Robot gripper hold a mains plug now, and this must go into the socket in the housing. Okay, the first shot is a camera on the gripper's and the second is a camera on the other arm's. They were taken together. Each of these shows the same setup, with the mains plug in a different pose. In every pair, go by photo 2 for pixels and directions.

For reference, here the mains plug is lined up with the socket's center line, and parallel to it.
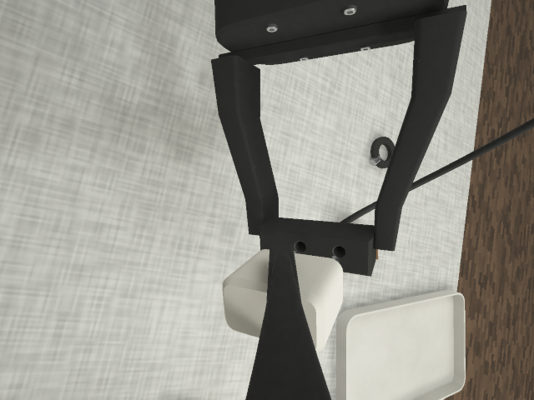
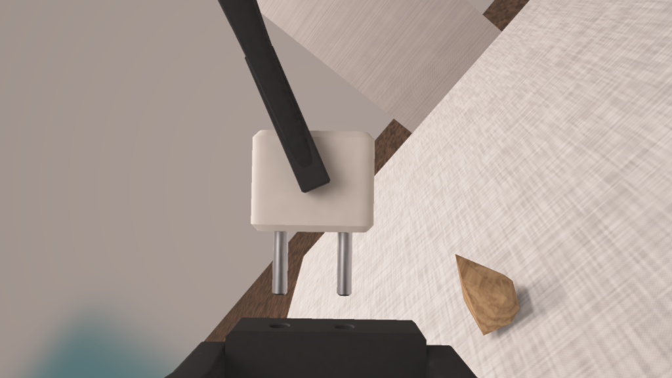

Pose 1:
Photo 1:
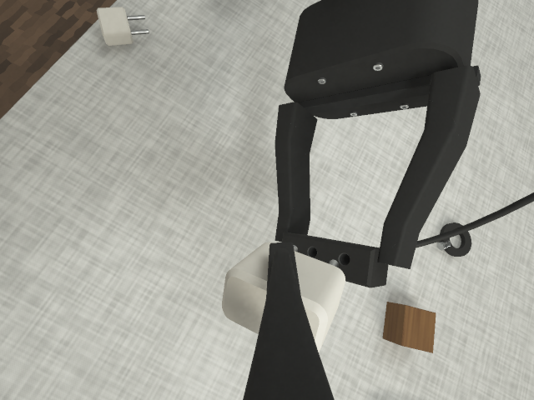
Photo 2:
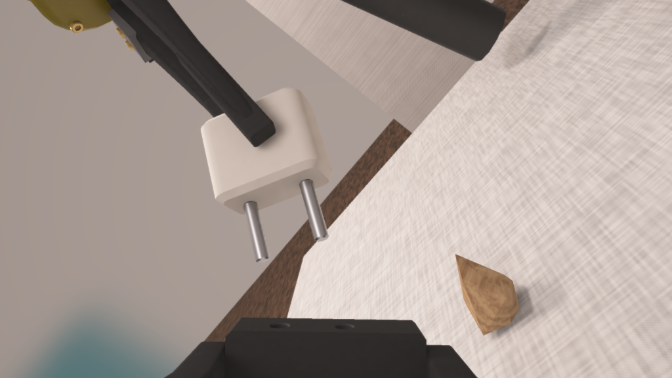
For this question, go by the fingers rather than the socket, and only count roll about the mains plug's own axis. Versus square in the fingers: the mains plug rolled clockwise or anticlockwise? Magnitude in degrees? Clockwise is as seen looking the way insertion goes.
Clockwise, 14 deg

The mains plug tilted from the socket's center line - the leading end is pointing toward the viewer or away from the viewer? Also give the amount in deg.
Toward, 21 deg

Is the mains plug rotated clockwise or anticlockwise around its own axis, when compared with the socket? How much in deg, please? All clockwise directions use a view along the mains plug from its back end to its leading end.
Clockwise, 14 deg

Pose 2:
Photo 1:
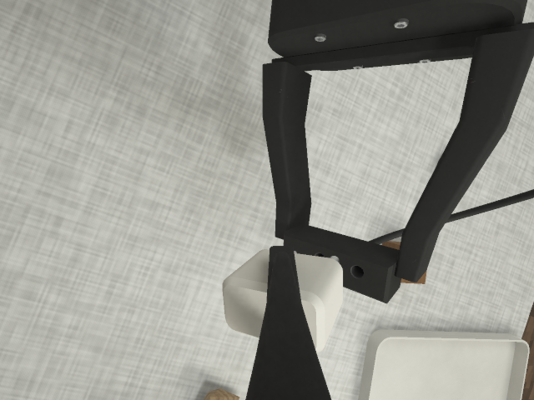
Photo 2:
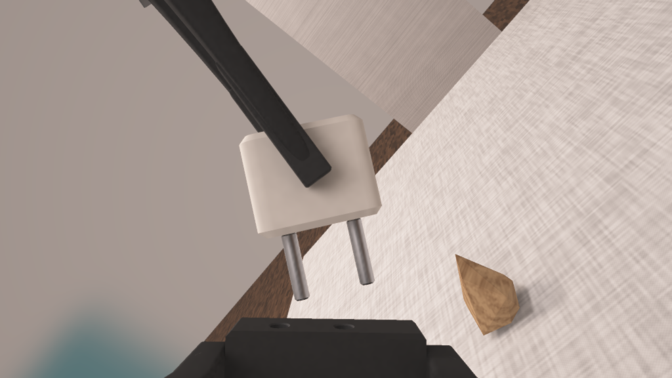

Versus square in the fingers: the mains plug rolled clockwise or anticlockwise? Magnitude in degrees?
0 deg

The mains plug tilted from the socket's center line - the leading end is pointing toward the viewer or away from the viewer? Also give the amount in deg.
Toward, 2 deg

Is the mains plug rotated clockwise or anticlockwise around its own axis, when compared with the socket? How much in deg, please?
Anticlockwise, 5 deg
